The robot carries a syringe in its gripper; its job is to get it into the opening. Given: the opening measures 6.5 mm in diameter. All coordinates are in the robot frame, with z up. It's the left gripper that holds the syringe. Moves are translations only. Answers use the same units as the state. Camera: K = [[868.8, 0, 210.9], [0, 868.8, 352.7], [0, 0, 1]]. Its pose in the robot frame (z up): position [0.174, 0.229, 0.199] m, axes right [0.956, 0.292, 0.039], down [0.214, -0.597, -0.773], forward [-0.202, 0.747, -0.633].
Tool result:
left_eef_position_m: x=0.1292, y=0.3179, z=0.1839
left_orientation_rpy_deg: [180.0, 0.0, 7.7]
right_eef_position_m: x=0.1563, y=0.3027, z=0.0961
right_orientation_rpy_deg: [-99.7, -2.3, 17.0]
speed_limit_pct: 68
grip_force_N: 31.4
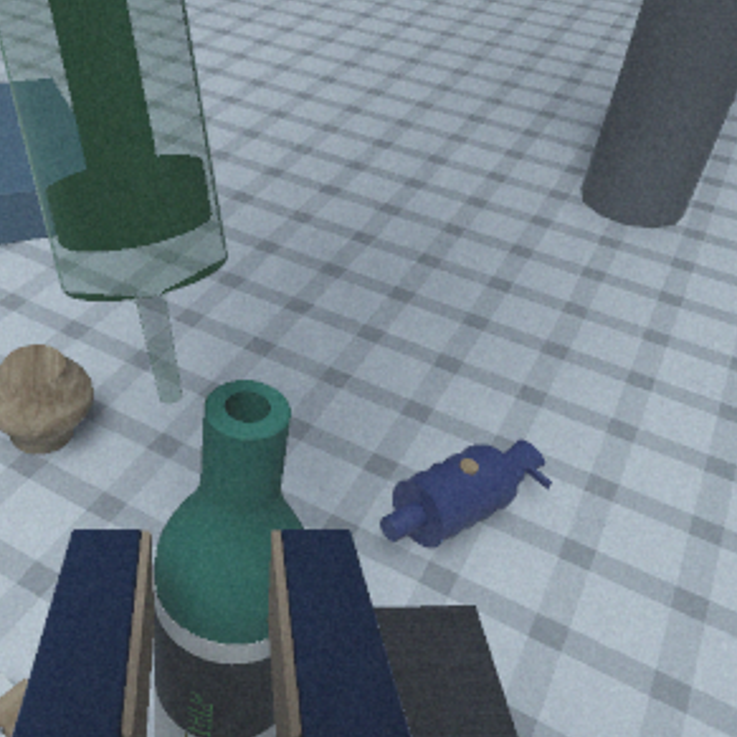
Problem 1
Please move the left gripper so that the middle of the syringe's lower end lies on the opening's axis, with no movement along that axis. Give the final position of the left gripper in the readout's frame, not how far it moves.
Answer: x=0.1370, y=0.3282, z=0.1839

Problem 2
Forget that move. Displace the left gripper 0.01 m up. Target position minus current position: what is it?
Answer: x=0.0000, y=0.0000, z=0.0100
